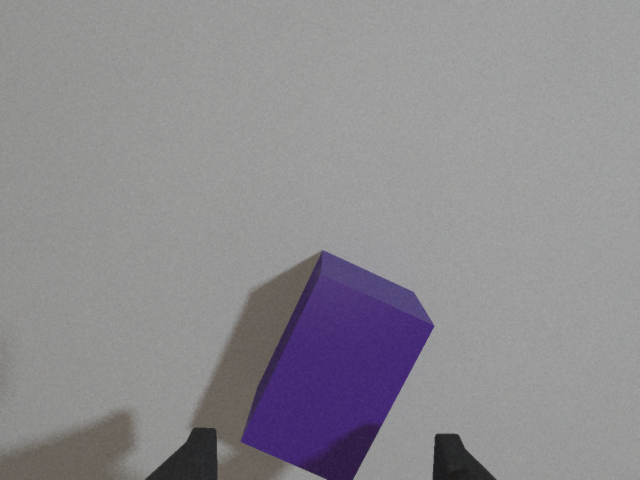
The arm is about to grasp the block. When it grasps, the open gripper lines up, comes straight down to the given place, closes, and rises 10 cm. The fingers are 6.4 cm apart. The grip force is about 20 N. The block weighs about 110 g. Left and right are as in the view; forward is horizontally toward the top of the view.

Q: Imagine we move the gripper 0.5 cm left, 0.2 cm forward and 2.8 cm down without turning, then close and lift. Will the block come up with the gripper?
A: No

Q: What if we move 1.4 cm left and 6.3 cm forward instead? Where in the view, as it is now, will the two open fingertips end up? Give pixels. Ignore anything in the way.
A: (158, 248) and (389, 252)

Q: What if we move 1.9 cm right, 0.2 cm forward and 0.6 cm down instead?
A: (282, 439) and (490, 444)

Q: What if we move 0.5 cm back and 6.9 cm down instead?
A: (251, 372) and (399, 375)

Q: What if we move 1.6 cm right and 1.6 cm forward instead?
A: (271, 407) and (491, 412)

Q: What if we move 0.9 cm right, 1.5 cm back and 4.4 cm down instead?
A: (267, 425) and (432, 429)

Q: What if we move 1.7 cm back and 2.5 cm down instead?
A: (234, 457) and (416, 462)

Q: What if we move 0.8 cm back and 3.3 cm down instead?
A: (238, 421) and (413, 426)
